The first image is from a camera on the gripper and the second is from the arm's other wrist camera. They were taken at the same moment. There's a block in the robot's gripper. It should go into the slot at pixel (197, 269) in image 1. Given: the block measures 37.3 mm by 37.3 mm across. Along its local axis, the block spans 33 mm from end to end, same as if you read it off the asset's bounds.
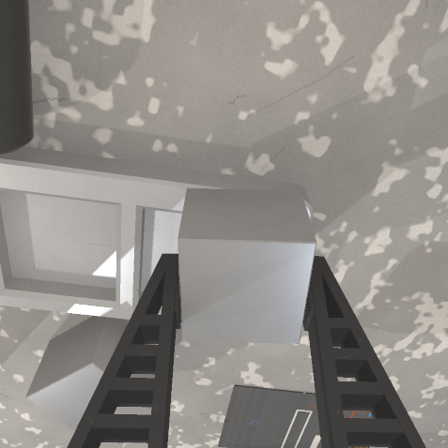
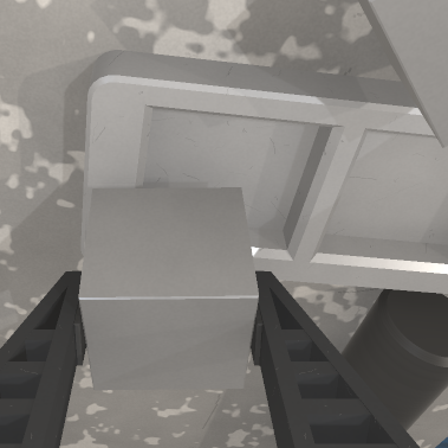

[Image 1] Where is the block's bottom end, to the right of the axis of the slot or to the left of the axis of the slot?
right
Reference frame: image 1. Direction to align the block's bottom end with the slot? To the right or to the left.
left
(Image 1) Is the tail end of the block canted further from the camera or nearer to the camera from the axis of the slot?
nearer
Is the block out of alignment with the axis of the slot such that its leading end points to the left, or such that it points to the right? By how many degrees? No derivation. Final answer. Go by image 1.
right, 0.7 degrees
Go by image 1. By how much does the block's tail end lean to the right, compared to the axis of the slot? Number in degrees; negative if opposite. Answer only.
-0.7
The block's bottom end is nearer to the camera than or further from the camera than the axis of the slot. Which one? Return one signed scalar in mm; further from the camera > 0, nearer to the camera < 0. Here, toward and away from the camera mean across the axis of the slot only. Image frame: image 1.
-15
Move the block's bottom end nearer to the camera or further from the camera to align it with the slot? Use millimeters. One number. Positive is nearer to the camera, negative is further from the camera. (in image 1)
-15
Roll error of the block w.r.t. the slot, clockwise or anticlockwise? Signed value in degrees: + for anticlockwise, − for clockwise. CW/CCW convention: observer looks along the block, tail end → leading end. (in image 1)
7.1
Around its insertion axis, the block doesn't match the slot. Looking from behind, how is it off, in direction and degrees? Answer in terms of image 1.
Counter-clockwise by 7.1°
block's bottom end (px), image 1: [241, 238]
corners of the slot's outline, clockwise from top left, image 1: [141, 211], [266, 227], [244, 319], [137, 307]
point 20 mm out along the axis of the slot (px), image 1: [195, 304]
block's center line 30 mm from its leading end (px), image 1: [243, 289]
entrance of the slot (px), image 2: [227, 191]
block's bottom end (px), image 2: [167, 237]
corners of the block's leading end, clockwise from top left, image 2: [92, 187], [241, 186], [230, 280], [103, 281]
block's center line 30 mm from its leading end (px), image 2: [168, 334]
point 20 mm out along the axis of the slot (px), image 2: [234, 249]
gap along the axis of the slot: 2 mm
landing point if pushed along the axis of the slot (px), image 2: [167, 232]
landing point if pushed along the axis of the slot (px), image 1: [241, 235]
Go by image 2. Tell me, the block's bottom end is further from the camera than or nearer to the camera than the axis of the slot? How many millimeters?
further, 14 mm
